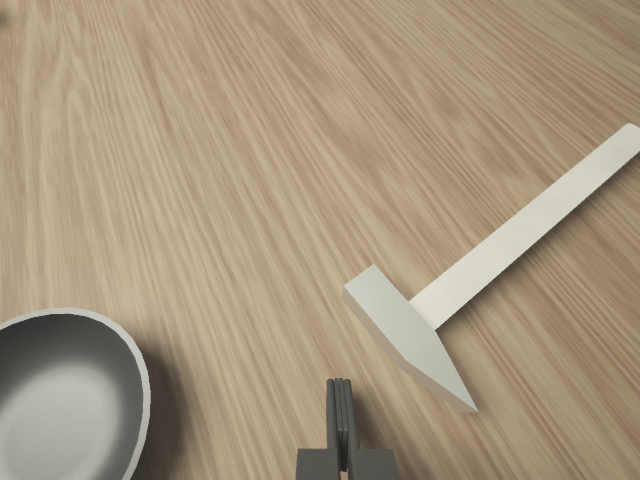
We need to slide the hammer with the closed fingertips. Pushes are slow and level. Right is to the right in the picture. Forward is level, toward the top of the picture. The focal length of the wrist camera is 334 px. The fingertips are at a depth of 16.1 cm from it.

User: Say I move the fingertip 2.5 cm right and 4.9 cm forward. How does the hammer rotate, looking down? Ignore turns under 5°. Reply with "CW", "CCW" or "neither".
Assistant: CW

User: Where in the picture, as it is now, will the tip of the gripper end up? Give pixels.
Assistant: [381, 298]

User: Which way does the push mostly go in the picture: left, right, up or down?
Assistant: up

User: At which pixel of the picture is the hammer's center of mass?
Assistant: [422, 308]

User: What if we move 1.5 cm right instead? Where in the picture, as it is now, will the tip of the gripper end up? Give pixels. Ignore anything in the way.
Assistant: [368, 395]

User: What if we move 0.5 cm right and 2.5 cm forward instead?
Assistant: [347, 343]
